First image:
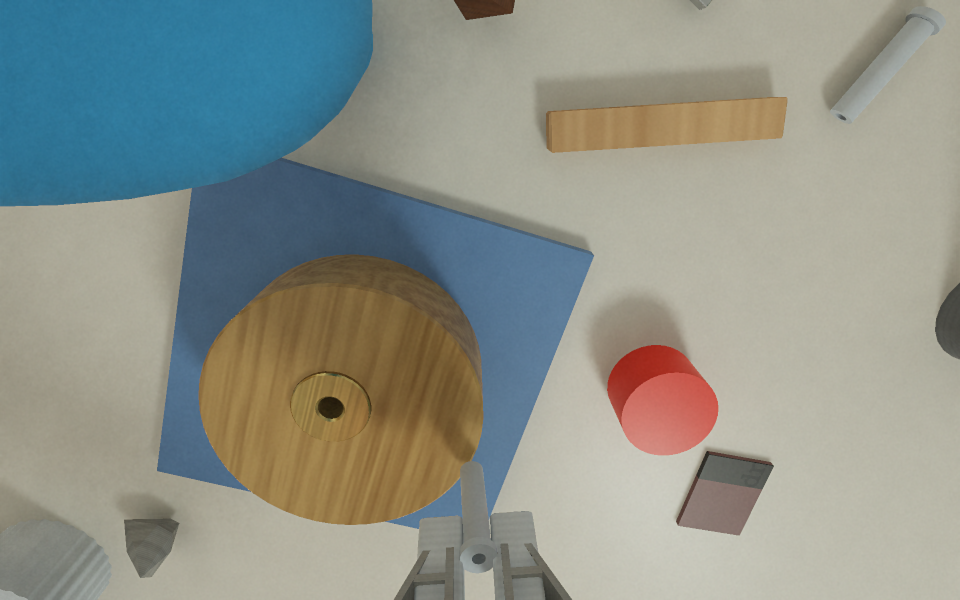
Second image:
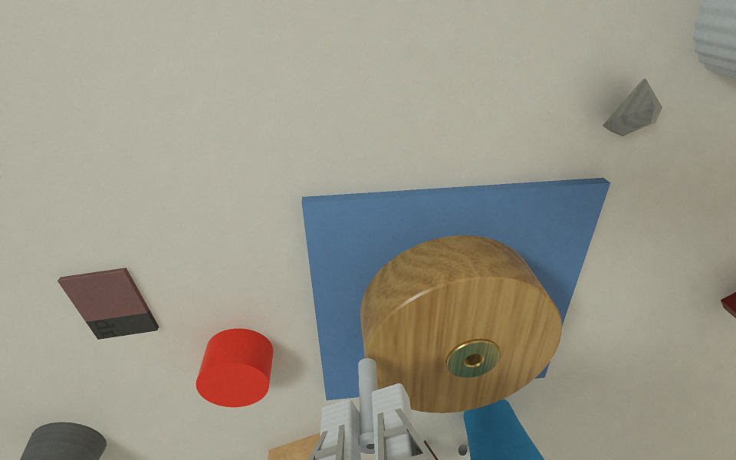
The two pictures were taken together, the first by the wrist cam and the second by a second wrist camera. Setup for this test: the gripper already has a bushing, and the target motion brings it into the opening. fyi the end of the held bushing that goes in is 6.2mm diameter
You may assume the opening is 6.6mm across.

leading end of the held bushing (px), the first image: [471, 470]
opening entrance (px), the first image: [330, 409]
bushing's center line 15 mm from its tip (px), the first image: [474, 511]
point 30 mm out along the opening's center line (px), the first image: [294, 490]
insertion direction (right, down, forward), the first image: [-0.03, -0.35, 0.94]
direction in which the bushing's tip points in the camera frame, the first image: [-0.08, -0.35, 0.93]
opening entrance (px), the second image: [474, 360]
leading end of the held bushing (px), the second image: [367, 363]
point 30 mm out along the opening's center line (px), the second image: [504, 438]
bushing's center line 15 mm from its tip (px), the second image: [369, 402]
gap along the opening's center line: 2.0 mm
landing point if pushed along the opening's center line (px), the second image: [366, 359]
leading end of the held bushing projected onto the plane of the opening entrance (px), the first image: [471, 465]
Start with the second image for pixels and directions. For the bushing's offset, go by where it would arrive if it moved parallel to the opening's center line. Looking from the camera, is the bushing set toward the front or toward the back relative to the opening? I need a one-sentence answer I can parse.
It is set toward the front.
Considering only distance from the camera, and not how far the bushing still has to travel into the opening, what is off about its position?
It is too close to the camera
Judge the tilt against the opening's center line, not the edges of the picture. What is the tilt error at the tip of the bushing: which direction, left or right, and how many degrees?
Right, 3°
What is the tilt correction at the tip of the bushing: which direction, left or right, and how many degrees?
Left, 3°
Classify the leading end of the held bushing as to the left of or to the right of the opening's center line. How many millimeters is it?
38.2 mm left
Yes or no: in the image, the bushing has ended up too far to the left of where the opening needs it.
Yes
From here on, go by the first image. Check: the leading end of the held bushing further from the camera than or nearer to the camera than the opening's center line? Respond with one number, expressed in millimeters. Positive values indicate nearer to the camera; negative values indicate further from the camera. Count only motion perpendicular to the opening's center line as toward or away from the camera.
-10.3
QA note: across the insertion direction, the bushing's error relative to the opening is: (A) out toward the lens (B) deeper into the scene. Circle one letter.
B
